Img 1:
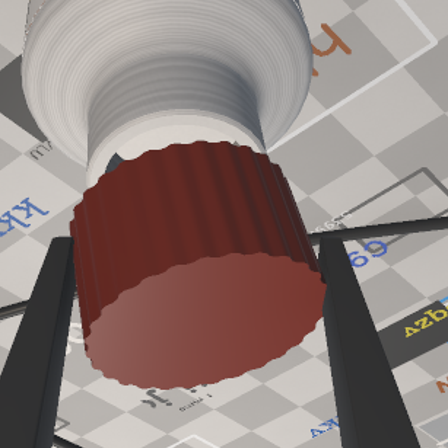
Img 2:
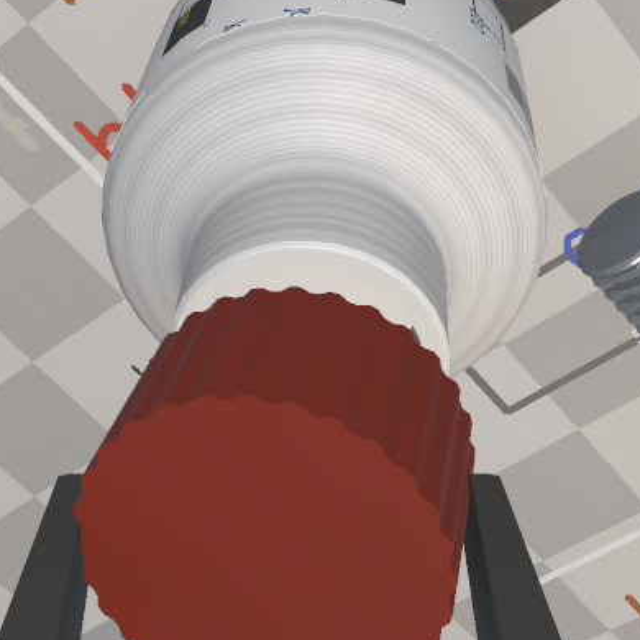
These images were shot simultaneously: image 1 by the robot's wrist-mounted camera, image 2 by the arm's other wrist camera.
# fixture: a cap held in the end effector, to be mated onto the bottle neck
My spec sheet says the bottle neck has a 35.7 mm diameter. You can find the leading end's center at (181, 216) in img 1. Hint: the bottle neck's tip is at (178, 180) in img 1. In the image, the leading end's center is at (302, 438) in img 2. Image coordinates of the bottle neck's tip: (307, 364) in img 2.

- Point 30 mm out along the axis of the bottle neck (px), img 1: (190, 309)
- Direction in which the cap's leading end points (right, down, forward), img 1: [-0.21, -0.68, 0.71]
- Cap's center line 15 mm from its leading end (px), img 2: (275, 516)
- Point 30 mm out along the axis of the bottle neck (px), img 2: (288, 536)
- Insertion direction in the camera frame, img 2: [0.08, -0.51, 0.85]
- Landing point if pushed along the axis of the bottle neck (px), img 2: (308, 379)
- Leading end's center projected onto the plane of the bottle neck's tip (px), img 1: (177, 172)

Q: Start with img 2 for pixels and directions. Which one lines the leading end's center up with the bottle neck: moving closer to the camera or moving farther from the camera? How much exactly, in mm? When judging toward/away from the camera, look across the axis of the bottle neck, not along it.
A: 2.3 mm closer

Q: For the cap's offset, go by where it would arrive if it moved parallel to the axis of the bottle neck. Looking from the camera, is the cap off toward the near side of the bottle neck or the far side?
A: Far side

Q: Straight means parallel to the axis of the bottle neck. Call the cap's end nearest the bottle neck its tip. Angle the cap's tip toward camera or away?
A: toward

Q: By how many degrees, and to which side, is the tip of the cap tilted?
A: 8° to the right

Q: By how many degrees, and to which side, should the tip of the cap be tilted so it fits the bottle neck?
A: 8° to the left

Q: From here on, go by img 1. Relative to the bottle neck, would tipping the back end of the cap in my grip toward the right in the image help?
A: No

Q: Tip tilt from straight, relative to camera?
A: 6° toward the camera.
